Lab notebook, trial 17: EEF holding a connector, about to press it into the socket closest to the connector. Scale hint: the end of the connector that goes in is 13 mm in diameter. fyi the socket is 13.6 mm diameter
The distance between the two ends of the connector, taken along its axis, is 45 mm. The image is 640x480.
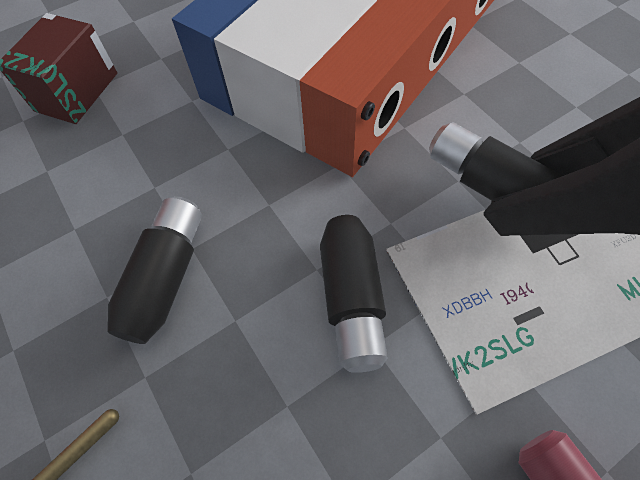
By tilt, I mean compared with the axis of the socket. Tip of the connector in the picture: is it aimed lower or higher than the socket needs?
higher

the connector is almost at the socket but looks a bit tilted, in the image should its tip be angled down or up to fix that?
its tip should be angled down.

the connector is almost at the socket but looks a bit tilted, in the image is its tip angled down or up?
its tip is angled up.

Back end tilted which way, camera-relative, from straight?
Toward the camera.

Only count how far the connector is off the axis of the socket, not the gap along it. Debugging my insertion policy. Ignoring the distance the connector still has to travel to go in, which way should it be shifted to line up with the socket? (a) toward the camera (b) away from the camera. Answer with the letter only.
b

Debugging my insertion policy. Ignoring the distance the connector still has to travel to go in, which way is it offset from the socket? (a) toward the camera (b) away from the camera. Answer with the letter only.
a

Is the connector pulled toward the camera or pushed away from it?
pulled

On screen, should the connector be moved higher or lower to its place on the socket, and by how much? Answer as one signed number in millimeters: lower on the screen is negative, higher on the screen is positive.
+1.3 mm

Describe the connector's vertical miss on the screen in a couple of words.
Too far down
